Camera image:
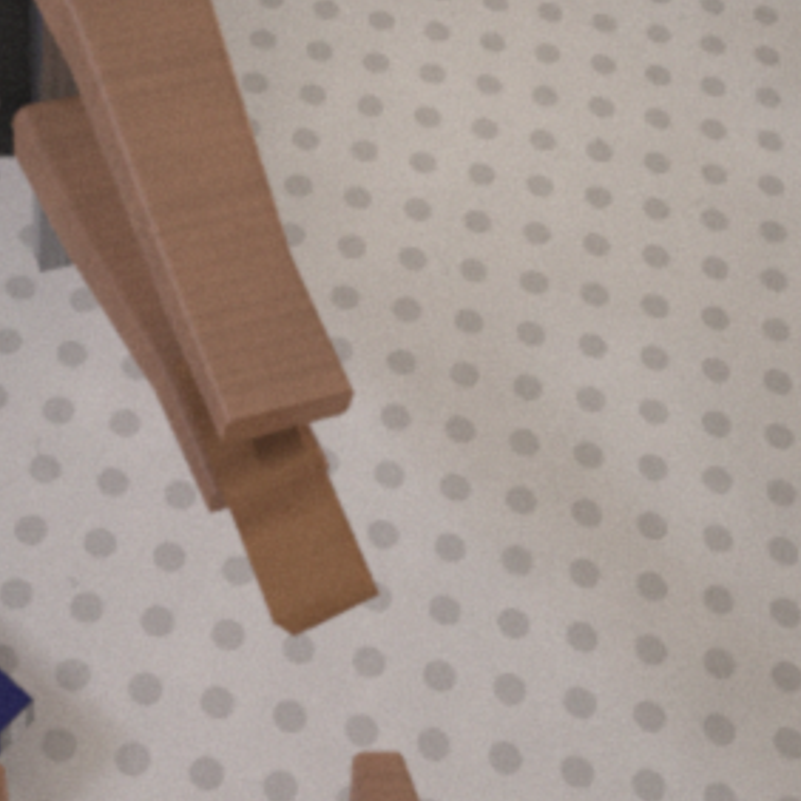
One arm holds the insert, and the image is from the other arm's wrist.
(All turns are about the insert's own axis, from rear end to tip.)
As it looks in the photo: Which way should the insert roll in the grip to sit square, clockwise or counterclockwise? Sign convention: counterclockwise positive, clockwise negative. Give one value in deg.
-32

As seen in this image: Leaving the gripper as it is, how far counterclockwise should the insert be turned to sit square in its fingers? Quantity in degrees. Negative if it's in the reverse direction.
-32

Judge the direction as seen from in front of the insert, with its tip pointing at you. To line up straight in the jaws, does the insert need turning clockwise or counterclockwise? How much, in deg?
32° clockwise
